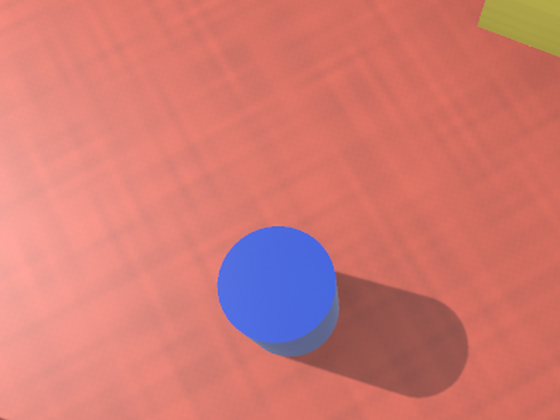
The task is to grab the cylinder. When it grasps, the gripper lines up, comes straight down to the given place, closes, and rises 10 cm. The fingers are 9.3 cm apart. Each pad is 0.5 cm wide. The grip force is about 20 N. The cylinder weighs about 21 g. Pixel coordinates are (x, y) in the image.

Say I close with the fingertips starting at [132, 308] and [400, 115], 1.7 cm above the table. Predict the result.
The fingers miss it, and close on air.
